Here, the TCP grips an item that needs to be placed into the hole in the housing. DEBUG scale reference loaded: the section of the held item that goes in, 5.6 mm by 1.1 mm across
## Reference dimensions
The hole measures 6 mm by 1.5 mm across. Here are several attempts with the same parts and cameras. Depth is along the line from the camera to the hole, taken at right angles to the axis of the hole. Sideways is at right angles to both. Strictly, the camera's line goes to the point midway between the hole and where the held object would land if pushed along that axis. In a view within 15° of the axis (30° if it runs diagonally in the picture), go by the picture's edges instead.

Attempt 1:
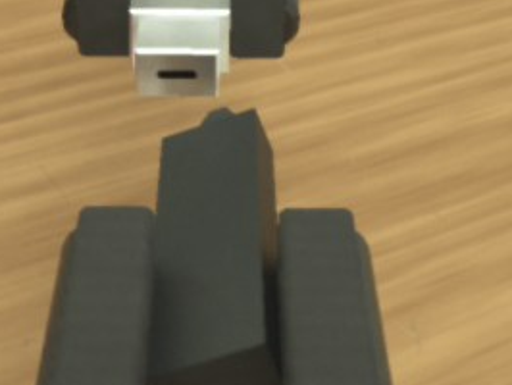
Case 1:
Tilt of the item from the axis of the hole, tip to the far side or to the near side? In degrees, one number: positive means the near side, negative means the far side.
0
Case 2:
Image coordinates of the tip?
[217, 110]
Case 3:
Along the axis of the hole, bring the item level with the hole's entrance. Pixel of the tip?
[218, 98]
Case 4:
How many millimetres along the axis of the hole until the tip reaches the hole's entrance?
3.3 mm

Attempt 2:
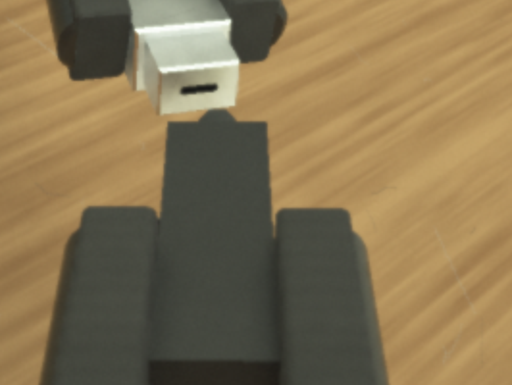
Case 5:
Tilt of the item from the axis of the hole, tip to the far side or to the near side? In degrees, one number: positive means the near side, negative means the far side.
-8
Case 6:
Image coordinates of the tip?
[217, 110]
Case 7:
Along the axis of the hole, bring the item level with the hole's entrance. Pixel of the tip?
[208, 93]
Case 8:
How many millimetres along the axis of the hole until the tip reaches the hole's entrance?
4.7 mm

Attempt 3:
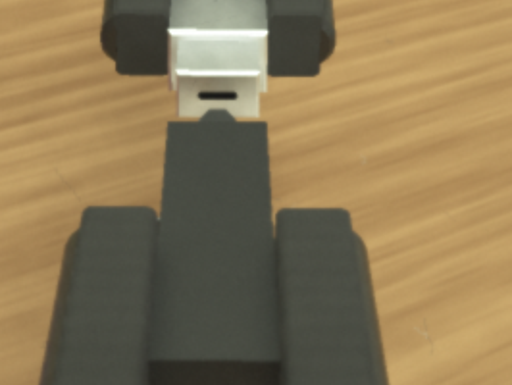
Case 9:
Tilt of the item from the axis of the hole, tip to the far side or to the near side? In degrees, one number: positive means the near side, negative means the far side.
0
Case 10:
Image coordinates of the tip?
[217, 110]
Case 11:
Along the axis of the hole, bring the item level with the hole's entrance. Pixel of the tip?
[217, 95]
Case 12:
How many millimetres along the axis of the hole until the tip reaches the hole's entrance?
4.0 mm
